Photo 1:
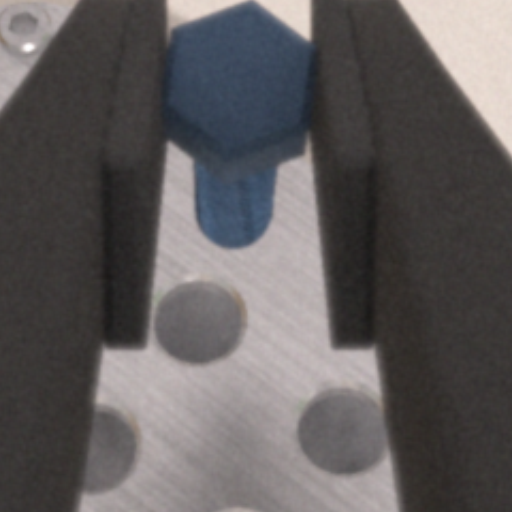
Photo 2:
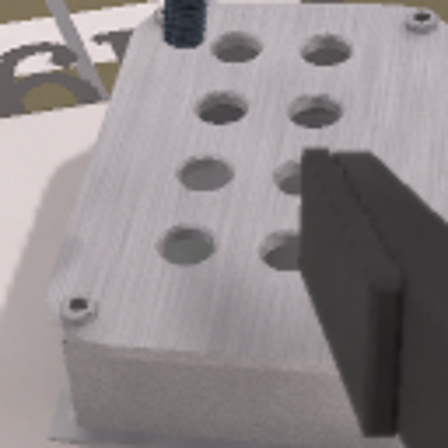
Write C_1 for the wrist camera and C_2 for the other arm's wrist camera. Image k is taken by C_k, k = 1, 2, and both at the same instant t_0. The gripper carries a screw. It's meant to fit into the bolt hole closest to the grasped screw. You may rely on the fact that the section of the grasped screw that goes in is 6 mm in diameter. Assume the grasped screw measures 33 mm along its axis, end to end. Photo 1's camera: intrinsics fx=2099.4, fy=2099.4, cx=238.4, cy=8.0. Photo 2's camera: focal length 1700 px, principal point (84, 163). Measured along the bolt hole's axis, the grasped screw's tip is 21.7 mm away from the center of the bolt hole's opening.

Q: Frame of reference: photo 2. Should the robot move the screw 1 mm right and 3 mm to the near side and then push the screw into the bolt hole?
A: Not yet. Swing the screw's tail end 8.8° left and 5.1° to the near side, pivoting on its tip. Then make that move, and slide it straight in.
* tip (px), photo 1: (233, 212)
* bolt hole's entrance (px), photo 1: (197, 319)
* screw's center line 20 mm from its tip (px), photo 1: (236, 136)
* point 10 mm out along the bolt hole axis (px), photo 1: (195, 272)
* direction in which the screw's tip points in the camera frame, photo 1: [-0.01, 0.35, 0.94]
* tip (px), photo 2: (183, 39)
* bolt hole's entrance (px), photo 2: (205, 172)
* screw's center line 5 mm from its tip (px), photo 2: (185, 7)
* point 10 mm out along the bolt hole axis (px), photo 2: (199, 118)
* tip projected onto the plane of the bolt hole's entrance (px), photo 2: (195, 160)
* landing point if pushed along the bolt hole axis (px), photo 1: (234, 321)
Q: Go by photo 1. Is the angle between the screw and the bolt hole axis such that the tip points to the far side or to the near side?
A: far side
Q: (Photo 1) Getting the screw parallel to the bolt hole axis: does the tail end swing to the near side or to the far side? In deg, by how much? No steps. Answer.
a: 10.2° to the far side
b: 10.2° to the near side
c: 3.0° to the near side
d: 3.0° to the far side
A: a
